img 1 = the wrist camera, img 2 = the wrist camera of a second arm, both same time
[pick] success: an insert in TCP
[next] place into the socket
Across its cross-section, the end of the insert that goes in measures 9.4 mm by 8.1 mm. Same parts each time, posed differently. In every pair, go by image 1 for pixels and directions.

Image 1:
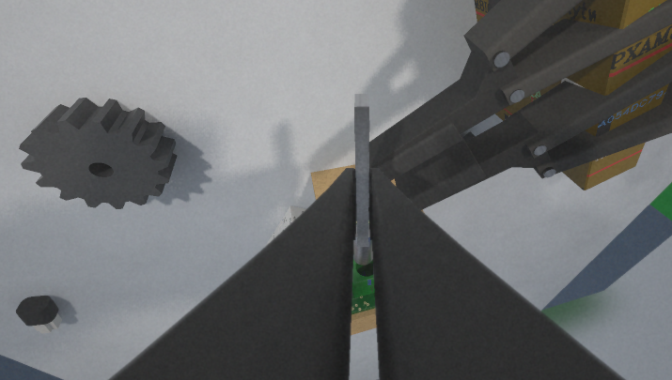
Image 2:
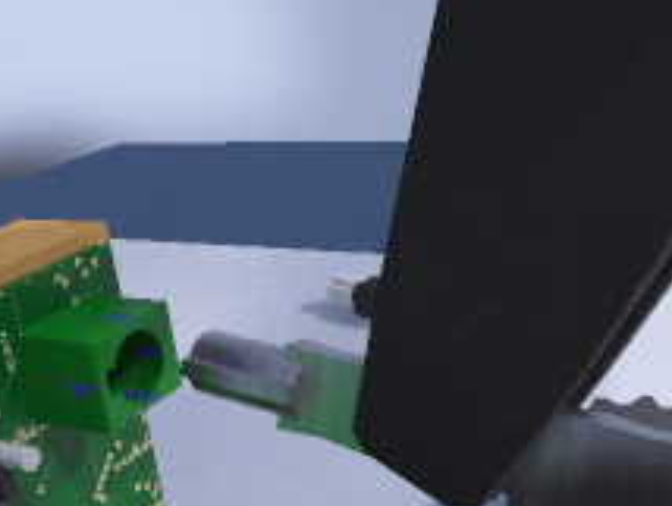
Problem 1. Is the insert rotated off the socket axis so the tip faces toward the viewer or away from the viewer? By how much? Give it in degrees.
Toward, 7.3°
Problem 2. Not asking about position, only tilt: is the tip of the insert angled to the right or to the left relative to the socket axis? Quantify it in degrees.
Right, 0.2°
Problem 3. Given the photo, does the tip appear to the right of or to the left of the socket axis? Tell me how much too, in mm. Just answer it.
Left, 1.5 mm
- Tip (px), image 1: [363, 257]
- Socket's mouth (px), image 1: [366, 266]
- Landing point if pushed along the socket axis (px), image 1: [363, 269]

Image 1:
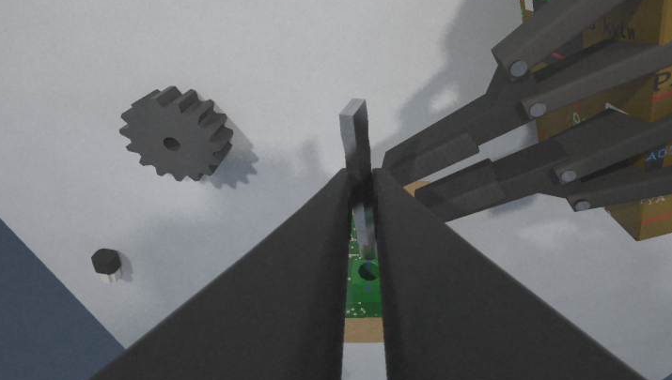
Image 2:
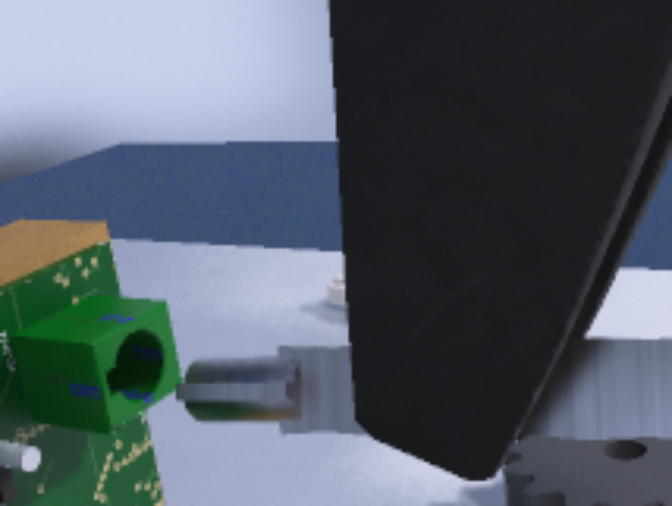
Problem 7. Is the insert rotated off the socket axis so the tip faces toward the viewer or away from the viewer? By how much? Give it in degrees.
Away, 4.9°
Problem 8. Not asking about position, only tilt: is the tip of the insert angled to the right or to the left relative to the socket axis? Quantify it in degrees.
Right, 4.2°
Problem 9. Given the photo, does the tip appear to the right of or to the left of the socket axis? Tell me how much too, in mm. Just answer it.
0.0 mm
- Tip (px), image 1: [369, 252]
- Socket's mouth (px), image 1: [369, 270]
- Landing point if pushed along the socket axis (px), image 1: [369, 266]

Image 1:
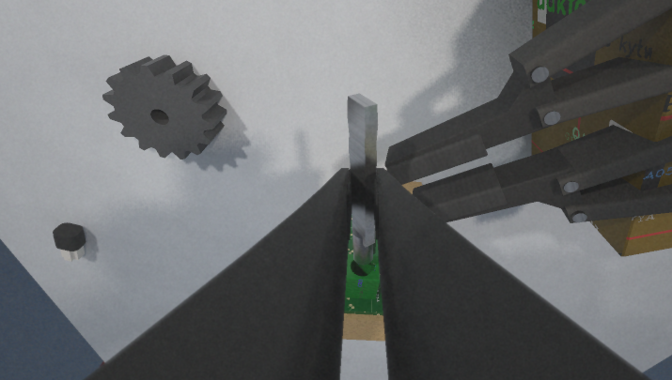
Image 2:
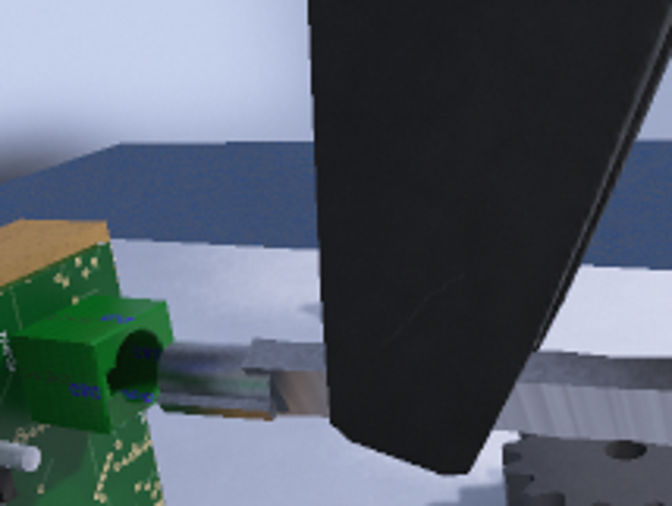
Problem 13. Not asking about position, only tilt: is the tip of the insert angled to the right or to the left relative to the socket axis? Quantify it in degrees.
Right, 6.7°
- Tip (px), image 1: [363, 257]
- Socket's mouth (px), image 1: [361, 266]
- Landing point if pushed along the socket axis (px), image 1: [361, 265]

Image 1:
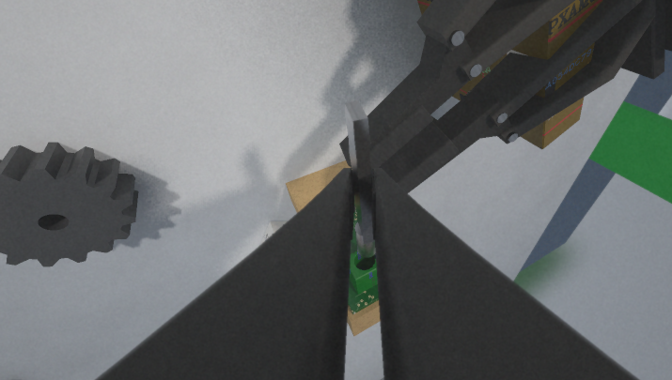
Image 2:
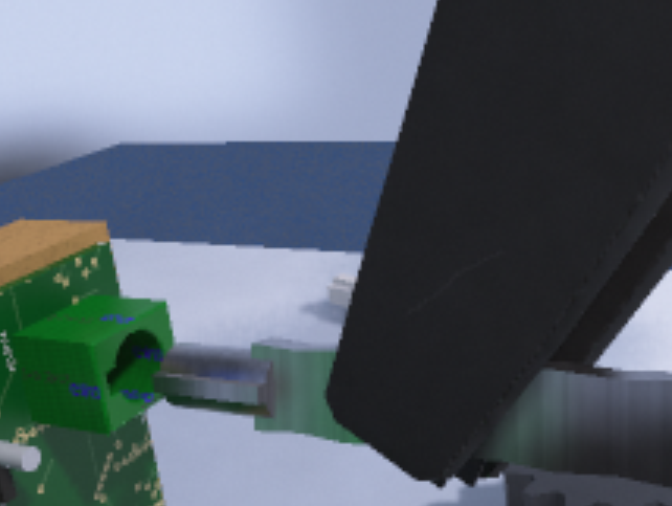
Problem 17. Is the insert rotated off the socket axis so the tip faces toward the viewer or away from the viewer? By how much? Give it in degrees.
Away, 0.6°
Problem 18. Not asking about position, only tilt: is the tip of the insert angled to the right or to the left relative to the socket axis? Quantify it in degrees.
Left, 0.3°
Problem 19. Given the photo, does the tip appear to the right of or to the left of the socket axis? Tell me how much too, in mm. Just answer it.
Right, 1.6 mm
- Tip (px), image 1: [367, 249]
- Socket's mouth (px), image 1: [364, 260]
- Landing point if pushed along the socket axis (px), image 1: [367, 259]

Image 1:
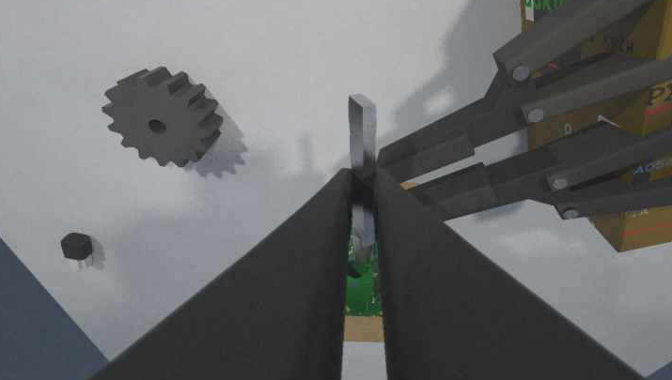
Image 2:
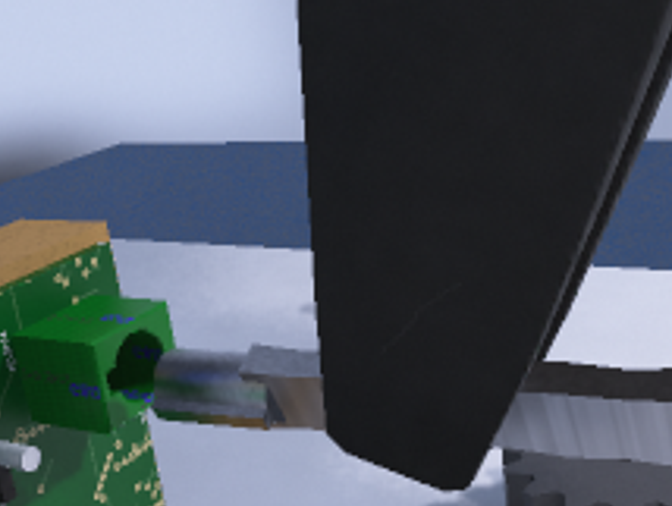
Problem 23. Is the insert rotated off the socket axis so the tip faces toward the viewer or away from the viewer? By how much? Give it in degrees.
Away, 0.6°
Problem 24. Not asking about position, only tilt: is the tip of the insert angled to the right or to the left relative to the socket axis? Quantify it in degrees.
Right, 4.6°
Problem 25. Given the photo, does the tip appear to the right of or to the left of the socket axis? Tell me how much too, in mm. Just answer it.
Right, 2.6 mm
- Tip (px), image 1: [363, 257]
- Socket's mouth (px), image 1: [355, 268]
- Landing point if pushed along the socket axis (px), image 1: [361, 268]
